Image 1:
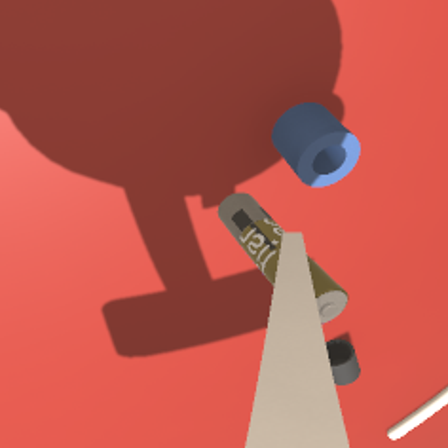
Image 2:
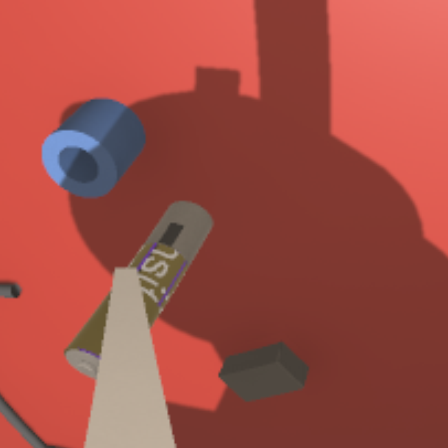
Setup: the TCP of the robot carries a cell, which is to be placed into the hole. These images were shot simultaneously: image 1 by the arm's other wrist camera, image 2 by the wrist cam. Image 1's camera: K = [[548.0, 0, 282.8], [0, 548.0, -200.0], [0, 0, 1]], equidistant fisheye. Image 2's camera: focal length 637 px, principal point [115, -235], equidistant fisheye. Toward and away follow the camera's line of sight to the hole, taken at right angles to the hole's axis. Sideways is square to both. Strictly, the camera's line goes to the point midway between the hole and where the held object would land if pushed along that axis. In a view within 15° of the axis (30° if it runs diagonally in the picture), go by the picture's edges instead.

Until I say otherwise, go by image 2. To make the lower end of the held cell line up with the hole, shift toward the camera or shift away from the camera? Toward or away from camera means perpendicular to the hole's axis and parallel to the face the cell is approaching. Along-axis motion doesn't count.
away
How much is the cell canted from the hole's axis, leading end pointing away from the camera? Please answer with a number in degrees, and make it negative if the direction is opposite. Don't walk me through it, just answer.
-8.4
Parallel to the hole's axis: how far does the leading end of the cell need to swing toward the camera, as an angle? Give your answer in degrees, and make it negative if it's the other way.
-8.4
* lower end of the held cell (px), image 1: [236, 207]
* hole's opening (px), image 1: [329, 160]
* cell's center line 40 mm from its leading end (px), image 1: [316, 297]
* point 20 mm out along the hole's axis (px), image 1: [365, 198]
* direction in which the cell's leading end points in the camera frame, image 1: [-0.47, 0.11, 0.88]
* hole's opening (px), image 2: [78, 164]
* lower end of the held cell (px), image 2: [190, 216]
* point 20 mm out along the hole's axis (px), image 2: [36, 207]
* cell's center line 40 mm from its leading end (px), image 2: [100, 350]
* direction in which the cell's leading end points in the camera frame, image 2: [0.47, -0.12, 0.87]
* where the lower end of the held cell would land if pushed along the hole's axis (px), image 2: [203, 193]
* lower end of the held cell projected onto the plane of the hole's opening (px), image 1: [224, 187]
